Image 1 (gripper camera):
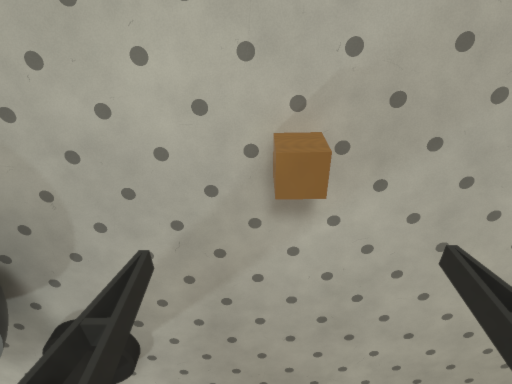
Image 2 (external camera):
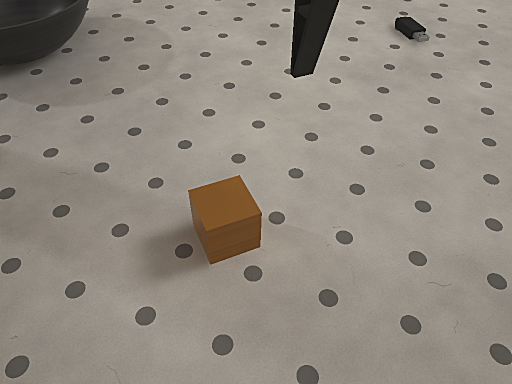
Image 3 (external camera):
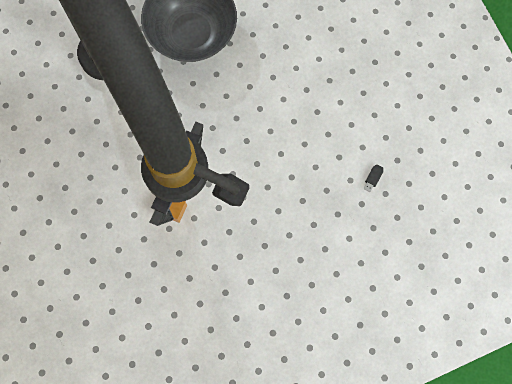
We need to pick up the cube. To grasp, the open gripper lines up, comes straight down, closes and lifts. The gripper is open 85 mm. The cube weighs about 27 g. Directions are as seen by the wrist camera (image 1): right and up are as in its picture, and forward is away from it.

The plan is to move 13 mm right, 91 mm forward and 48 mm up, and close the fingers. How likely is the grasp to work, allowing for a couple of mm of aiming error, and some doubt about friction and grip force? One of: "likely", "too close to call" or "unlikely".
likely

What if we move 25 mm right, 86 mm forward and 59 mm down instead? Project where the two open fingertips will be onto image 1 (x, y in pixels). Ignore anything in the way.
[246, 326] and [392, 324]

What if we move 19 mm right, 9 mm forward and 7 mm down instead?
[218, 276] and [483, 272]

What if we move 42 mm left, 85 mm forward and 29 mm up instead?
[130, 175] and [277, 172]
